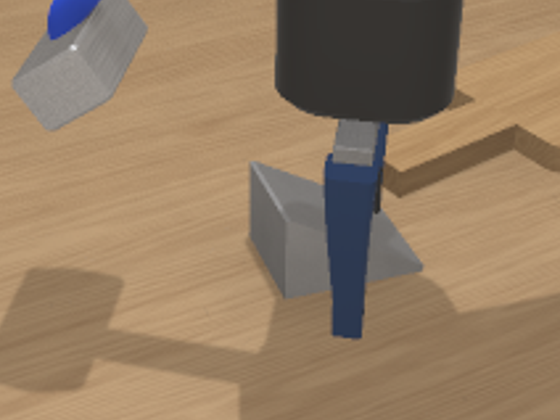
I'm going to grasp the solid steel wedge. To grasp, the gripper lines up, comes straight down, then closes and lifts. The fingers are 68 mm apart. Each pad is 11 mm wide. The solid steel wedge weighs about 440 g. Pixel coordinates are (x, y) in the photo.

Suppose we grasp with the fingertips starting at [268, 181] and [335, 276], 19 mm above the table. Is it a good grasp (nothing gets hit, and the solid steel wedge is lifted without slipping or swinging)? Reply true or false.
true
